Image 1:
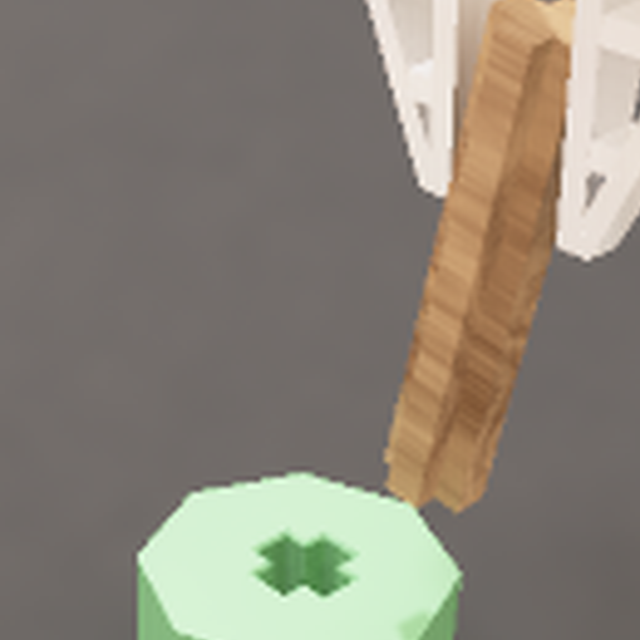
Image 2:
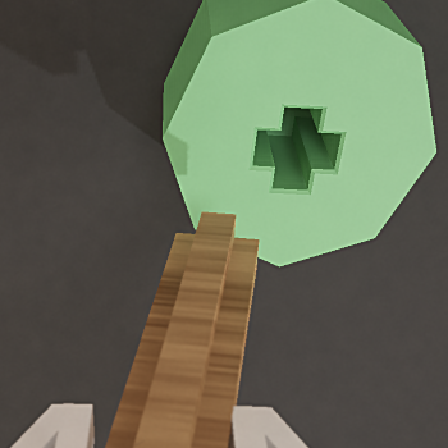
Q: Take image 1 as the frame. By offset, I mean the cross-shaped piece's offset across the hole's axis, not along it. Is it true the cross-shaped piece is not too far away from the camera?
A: Yes

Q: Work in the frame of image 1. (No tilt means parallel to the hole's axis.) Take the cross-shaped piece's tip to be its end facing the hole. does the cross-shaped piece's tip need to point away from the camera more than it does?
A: no

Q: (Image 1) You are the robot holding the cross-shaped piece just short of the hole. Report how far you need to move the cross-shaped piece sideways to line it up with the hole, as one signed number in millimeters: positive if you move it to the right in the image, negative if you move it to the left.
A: -15.5 mm

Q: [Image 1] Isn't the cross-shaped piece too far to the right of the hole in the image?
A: Yes

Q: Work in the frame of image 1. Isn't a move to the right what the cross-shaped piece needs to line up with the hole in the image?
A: No

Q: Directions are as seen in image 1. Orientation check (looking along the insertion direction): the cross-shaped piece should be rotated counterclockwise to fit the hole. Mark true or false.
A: False

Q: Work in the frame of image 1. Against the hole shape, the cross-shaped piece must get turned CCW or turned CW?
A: CW

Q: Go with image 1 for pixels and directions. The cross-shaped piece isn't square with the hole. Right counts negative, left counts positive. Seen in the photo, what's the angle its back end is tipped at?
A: -6°

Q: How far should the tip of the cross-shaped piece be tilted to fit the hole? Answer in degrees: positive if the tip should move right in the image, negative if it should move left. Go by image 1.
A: +6°

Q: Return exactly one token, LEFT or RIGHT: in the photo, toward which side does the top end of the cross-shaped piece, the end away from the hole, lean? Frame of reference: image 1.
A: RIGHT
